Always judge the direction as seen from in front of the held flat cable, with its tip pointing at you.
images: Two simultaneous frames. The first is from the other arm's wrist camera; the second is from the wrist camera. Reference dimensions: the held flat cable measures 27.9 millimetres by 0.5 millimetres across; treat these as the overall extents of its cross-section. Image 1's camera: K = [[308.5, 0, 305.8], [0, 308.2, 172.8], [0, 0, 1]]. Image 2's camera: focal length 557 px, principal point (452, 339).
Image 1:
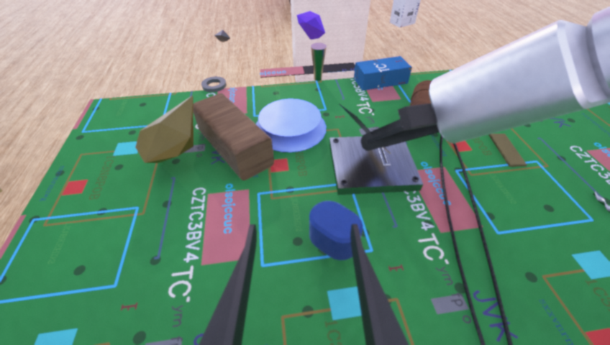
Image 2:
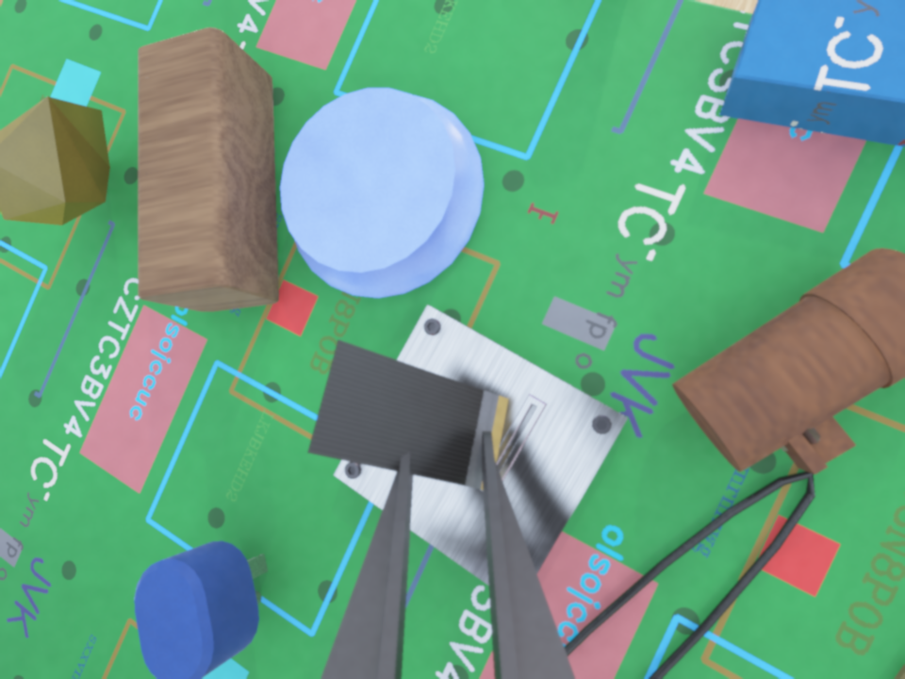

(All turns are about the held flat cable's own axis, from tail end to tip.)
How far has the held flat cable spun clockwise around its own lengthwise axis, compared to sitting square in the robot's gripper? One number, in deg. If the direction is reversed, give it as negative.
-19
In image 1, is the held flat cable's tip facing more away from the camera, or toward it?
away
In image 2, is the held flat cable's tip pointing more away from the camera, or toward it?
away
